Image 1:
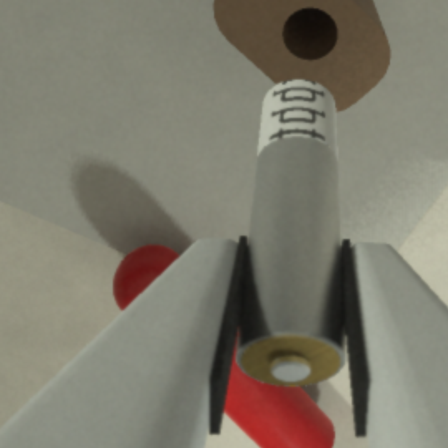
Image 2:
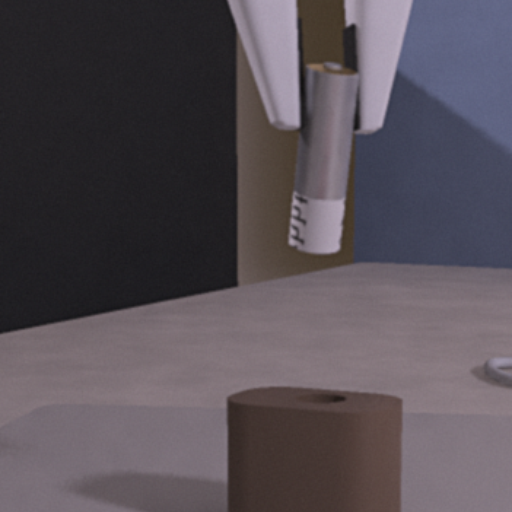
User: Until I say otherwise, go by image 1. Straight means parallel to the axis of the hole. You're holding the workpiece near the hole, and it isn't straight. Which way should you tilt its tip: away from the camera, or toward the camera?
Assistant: away
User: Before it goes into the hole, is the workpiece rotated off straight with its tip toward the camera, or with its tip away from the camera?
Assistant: It's rotated with its tip toward the camera.
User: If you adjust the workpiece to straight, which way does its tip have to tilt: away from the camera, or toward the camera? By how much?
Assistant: Away from the camera, 15 degrees
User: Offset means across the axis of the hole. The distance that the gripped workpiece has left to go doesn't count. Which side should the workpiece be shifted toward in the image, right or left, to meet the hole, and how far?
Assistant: Right, 2.2 mm
